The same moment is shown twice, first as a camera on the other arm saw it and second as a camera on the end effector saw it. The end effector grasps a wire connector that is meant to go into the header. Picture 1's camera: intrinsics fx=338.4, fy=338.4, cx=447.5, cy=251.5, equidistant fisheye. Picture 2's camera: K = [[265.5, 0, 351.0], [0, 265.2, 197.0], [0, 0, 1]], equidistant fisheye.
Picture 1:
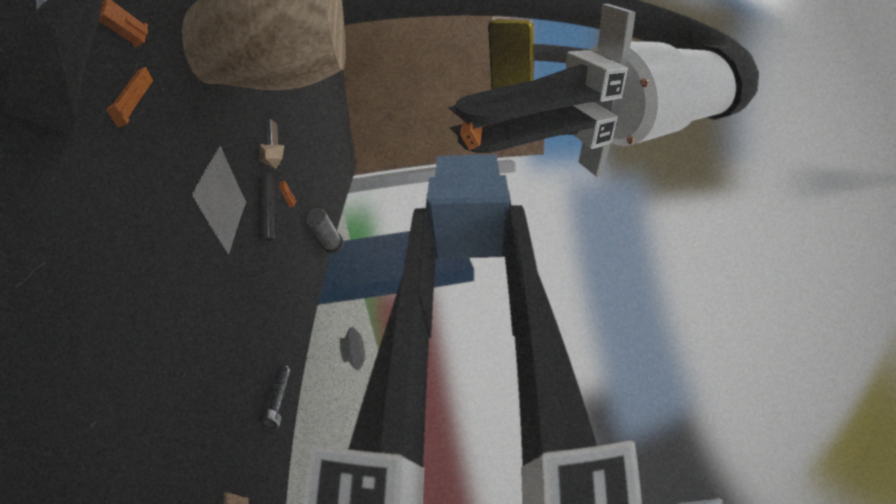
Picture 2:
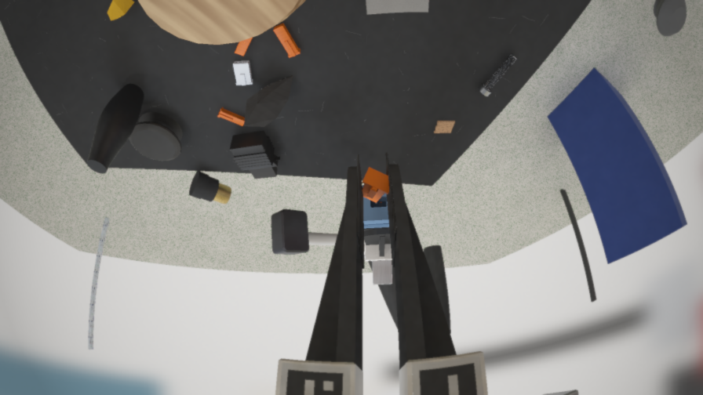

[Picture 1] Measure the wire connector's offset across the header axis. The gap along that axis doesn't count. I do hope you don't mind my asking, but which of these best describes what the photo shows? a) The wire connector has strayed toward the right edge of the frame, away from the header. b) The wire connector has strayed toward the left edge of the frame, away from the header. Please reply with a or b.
a
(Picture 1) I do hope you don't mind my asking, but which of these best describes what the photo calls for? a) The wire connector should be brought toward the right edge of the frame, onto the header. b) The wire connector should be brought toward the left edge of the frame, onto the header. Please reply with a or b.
b
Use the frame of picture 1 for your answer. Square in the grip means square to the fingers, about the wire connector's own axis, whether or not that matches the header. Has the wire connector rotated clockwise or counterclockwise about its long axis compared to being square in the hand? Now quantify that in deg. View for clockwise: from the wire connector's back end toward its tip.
27° clockwise
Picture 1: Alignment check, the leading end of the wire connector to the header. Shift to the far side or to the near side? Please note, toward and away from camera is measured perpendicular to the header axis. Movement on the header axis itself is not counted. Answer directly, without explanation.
Far side
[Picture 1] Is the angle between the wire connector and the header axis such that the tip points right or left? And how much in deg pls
6° left
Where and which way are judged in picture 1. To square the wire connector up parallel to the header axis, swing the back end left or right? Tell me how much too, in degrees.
6° left
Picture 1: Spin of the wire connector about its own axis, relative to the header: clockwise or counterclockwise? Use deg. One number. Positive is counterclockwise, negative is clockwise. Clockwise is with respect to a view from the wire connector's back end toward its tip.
-27
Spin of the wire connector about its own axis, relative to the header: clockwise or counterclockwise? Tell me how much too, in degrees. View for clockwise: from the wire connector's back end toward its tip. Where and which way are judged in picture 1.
27° clockwise
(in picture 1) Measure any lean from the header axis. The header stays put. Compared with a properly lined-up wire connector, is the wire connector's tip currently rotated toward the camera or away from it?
The tip is rotated 7° toward the camera.
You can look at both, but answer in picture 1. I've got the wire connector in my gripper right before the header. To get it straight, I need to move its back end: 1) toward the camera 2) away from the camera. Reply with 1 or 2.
1
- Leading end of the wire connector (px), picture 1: (469, 139)
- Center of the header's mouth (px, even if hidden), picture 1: (467, 182)
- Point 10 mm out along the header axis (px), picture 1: (467, 165)
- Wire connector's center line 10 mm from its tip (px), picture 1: (471, 130)
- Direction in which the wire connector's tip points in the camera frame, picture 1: [-0.13, 0.67, -0.73]
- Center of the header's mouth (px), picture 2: (378, 201)
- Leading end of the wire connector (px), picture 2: (370, 193)
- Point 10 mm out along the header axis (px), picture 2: (378, 197)
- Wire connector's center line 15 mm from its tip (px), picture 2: (374, 187)
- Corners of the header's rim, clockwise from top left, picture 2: (370, 197), (386, 196), (387, 206), (370, 207)
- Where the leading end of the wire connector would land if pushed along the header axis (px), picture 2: (371, 205)
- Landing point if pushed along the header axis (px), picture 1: (471, 173)
